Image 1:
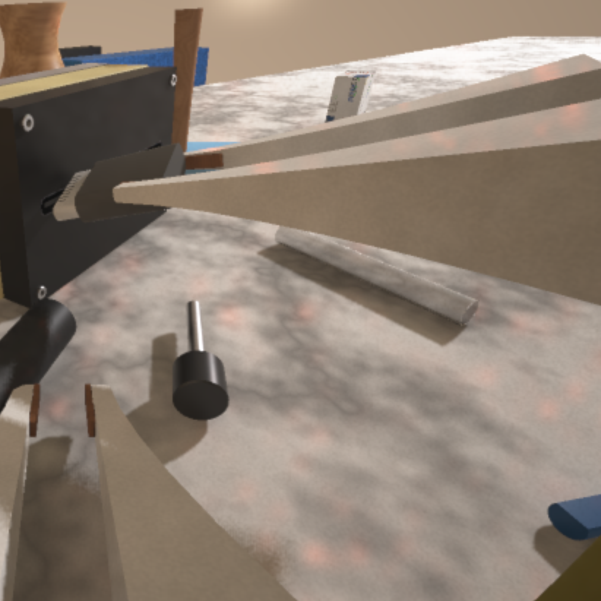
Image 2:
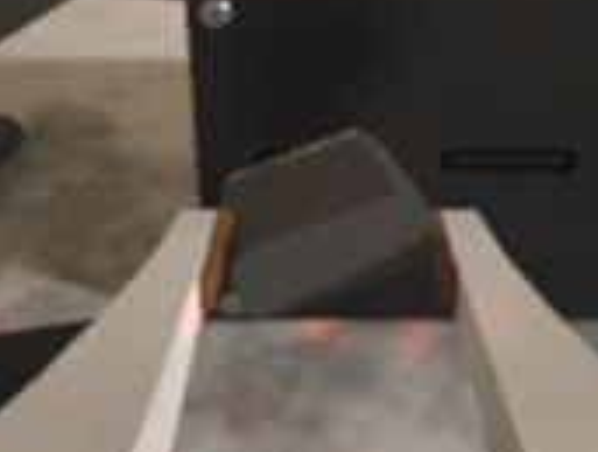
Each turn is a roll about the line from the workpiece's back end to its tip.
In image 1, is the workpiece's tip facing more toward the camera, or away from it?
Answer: Away
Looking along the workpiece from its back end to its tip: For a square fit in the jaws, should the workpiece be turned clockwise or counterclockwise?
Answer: Clockwise
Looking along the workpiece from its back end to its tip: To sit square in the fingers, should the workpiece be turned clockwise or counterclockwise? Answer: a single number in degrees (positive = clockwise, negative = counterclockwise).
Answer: 18
